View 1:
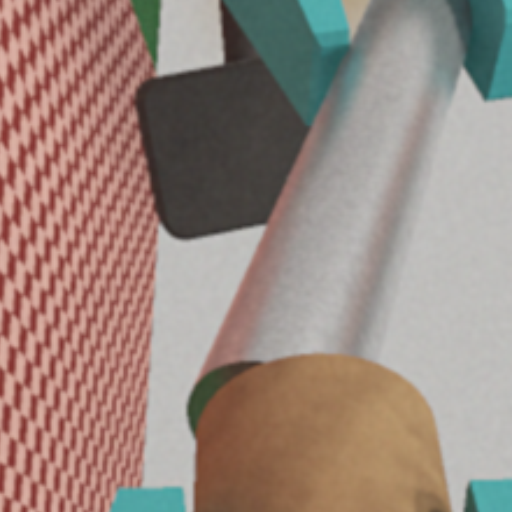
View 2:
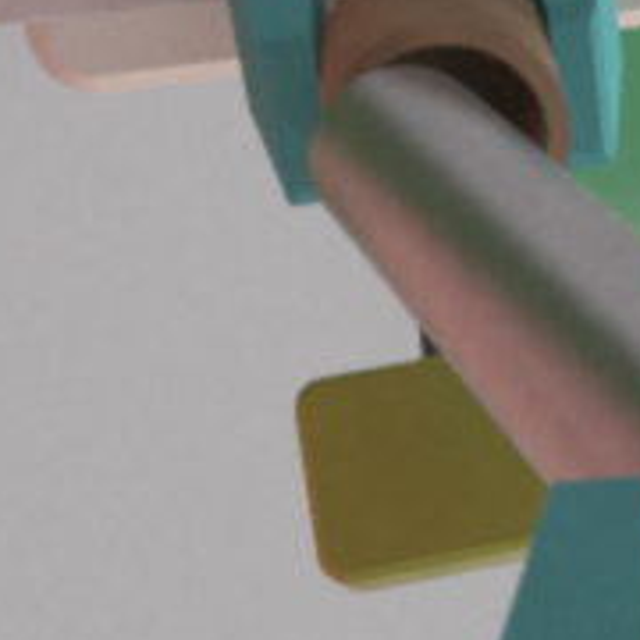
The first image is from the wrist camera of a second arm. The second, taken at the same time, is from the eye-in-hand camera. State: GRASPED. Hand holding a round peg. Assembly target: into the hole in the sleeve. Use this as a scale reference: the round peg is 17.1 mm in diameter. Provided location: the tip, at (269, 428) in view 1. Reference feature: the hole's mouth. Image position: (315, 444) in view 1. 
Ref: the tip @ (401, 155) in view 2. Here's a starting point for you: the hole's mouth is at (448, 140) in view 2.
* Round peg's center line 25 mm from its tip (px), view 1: (323, 282)
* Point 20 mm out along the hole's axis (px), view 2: (461, 225)
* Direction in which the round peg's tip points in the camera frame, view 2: [-0.45, -0.36, 0.82]
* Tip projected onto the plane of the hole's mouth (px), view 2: (400, 145)
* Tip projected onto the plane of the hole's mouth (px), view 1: (269, 445)
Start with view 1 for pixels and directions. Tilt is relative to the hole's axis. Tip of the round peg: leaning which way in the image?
Left
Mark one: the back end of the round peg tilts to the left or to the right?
right
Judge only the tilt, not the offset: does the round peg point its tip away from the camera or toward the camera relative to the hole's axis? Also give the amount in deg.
Toward, 2 deg
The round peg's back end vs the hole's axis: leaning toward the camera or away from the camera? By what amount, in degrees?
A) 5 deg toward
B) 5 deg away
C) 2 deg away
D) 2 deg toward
C
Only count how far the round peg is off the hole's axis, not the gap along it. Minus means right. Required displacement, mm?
-4 mm
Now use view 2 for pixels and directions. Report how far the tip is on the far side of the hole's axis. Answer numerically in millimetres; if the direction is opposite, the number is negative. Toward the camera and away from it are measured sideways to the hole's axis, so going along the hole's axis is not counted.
0
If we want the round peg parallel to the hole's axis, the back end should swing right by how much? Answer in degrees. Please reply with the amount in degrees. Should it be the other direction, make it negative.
-15
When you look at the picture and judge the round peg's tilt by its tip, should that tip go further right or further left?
The tip should go further right.
